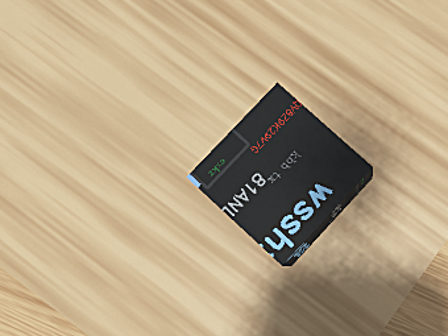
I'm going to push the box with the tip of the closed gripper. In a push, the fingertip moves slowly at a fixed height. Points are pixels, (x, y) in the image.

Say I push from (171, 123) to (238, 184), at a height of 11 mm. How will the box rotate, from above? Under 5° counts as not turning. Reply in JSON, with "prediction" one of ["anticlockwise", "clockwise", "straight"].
{"prediction": "anticlockwise"}
